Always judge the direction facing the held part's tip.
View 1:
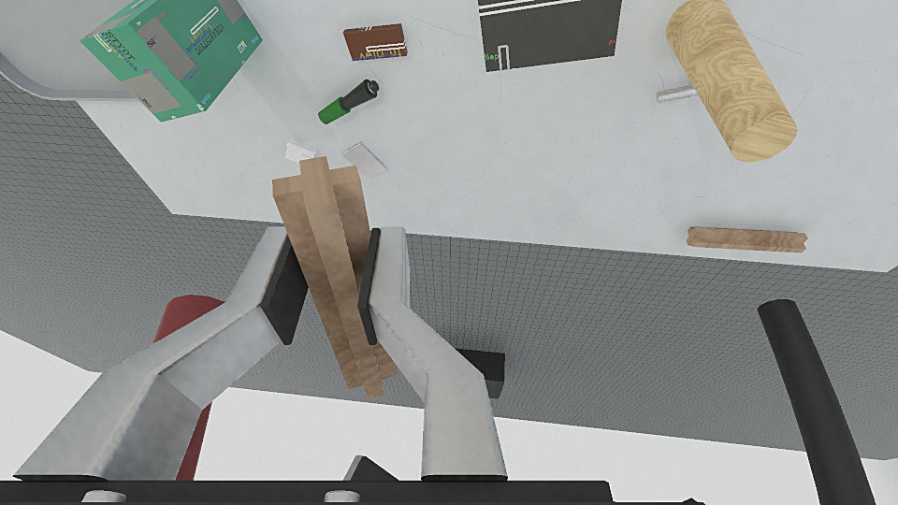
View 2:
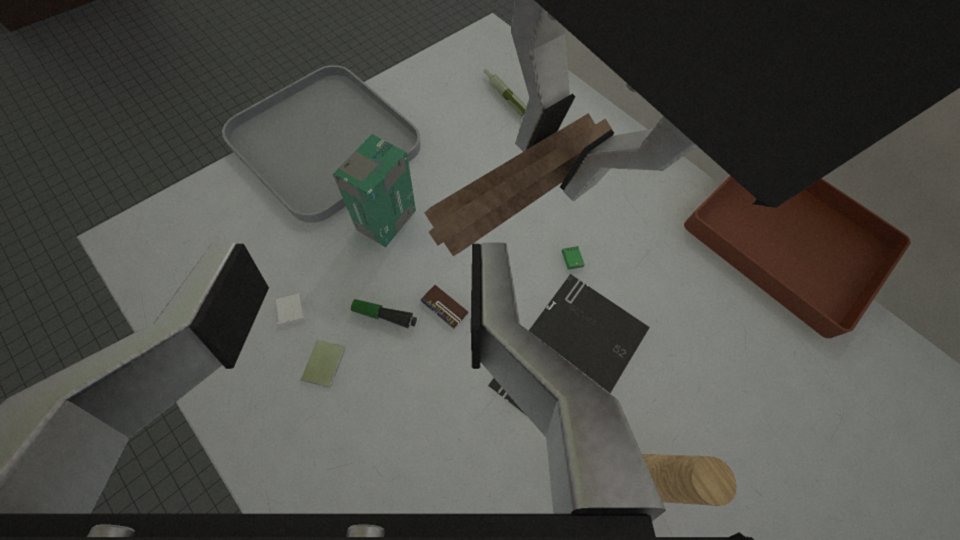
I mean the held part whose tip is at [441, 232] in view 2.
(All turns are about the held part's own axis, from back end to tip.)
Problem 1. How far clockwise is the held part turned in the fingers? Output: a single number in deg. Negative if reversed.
+19

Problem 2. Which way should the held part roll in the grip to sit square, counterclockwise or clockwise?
Counterclockwise
